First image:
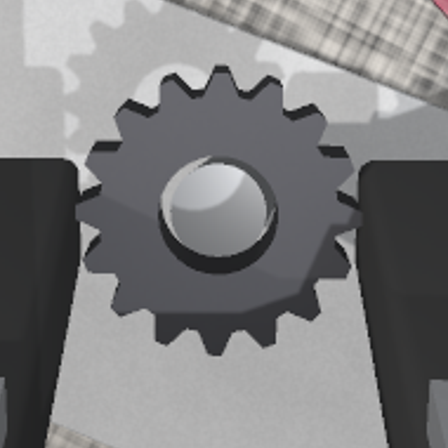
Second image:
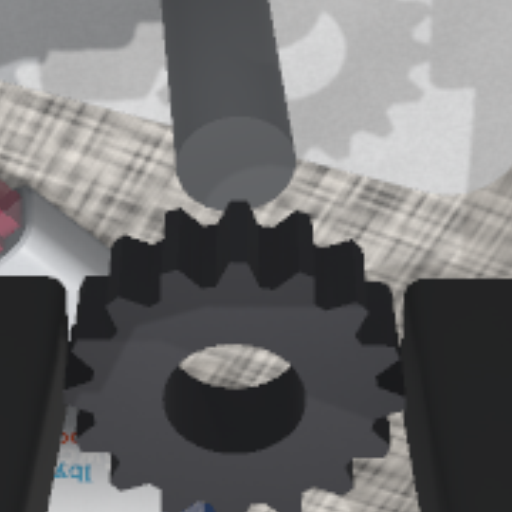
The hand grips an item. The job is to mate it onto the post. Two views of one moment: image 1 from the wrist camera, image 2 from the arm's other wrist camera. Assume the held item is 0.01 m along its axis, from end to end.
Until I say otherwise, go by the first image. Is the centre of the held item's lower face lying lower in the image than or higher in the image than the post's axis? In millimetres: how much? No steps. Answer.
4 mm higher

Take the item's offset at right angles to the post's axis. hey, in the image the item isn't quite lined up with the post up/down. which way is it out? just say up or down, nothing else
up

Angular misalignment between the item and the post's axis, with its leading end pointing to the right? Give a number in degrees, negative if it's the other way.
-5

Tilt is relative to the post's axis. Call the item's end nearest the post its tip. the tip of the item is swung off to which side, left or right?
left

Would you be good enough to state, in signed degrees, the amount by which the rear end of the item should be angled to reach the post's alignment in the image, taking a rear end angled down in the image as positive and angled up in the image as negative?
-4°

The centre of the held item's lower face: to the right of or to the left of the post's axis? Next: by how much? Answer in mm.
2 mm right

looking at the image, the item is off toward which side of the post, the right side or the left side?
the right side

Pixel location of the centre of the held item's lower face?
[218, 200]

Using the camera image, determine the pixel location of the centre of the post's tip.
[218, 212]

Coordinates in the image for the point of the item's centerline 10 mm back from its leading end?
[218, 215]

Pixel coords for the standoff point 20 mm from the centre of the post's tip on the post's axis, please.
[204, 227]

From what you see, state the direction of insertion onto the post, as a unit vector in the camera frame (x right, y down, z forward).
[0.09, -0.04, 1.00]

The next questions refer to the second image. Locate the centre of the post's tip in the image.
[236, 165]

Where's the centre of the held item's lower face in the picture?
[234, 335]

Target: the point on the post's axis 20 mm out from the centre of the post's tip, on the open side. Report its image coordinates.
[251, 281]

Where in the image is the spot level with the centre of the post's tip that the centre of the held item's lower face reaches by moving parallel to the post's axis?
[218, 193]

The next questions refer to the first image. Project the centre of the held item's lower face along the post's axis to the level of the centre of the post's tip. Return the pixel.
[232, 184]

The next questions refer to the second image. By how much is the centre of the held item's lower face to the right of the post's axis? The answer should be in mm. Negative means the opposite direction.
-2

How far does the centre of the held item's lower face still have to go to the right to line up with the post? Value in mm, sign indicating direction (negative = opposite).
2
